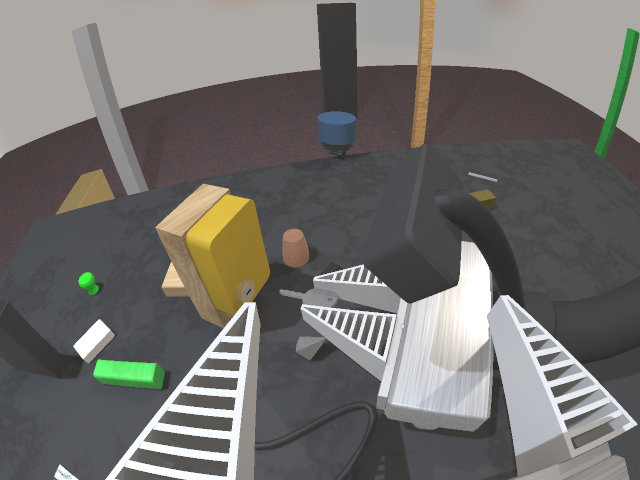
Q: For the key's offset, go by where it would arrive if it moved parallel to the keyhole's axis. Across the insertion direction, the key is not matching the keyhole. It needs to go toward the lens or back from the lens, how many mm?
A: Toward the lens, 5 mm.
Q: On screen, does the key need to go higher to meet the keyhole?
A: No
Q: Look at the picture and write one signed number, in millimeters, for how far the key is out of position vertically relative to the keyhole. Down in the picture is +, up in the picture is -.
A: -9 mm
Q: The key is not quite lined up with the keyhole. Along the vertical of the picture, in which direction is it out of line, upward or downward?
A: Upward
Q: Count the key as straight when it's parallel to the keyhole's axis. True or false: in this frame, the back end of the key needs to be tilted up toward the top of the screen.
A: False
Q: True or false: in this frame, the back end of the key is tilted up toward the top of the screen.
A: True
